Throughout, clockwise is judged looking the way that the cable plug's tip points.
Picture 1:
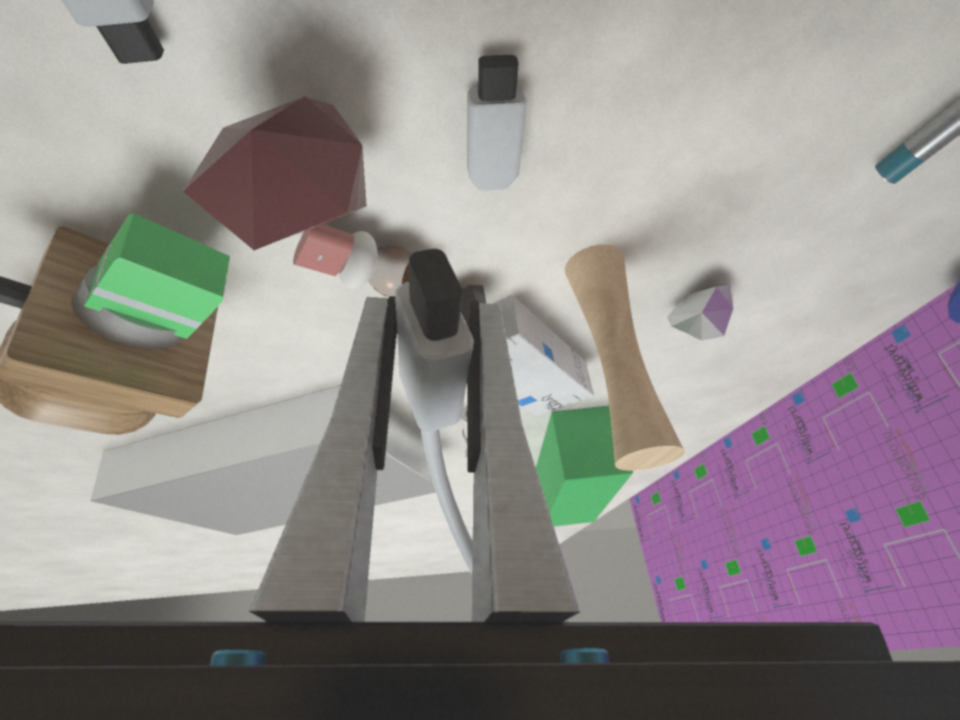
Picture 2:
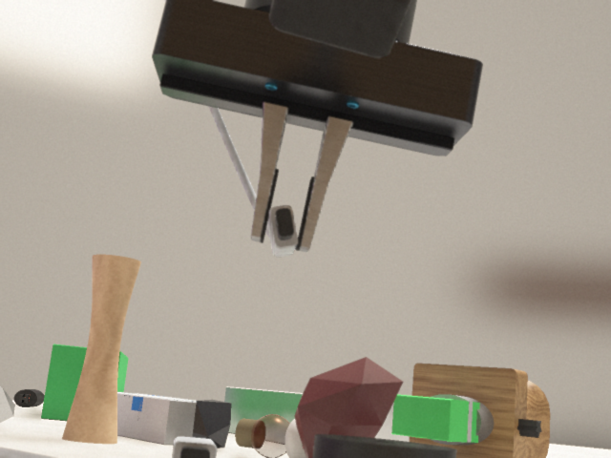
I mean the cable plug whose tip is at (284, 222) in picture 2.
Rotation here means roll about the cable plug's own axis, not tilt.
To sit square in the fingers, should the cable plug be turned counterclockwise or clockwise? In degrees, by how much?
counterclockwise, 21 deg
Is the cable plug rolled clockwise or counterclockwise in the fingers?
clockwise
